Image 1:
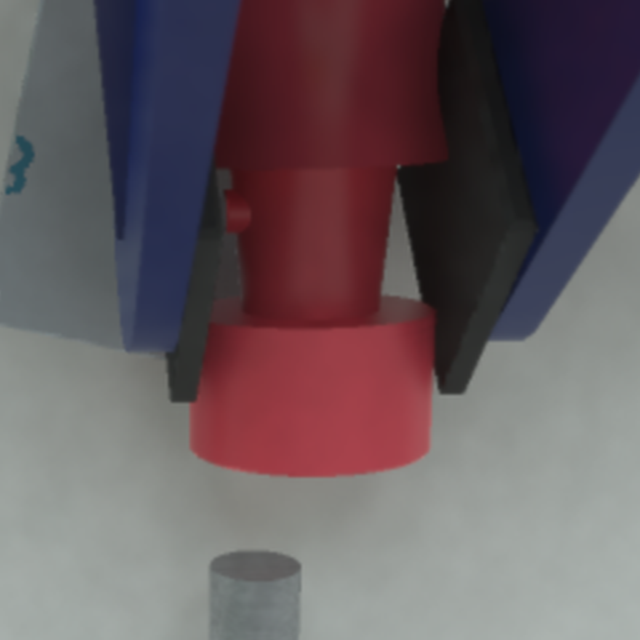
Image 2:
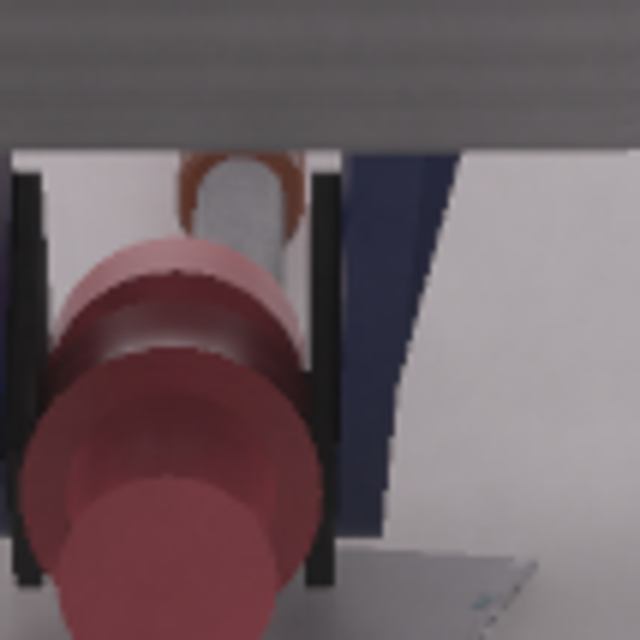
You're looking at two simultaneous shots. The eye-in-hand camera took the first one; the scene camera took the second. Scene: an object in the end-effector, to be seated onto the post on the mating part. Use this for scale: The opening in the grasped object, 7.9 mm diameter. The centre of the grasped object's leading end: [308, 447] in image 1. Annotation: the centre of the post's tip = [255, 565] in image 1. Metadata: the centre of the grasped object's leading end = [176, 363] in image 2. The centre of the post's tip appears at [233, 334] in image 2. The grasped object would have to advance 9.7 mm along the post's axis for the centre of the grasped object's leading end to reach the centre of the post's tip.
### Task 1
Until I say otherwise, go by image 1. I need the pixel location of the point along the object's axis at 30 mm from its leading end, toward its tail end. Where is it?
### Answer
[314, 49]
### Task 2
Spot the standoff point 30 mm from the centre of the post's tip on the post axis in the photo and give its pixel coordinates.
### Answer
[263, 187]
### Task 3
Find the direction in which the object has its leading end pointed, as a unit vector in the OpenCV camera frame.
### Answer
[0.03, 0.96, 0.29]
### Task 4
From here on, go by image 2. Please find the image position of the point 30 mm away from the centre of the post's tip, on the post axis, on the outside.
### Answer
[228, 422]
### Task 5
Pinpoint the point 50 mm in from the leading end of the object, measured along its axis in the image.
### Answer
[168, 554]
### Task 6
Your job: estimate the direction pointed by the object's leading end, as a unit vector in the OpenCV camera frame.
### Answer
[0.05, -0.39, 0.92]
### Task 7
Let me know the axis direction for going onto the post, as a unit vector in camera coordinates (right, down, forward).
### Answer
[0.06, -0.36, 0.93]
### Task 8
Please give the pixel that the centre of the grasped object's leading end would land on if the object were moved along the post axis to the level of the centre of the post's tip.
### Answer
[179, 336]
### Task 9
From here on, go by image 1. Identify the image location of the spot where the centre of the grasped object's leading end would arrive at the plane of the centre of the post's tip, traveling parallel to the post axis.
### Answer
[304, 562]
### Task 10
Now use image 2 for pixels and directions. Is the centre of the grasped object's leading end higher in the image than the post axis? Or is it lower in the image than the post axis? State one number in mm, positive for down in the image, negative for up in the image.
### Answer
0.2
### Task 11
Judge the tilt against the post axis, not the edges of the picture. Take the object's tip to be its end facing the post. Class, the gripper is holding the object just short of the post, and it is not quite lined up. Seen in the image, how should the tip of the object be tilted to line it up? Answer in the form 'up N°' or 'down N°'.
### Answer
down 2°
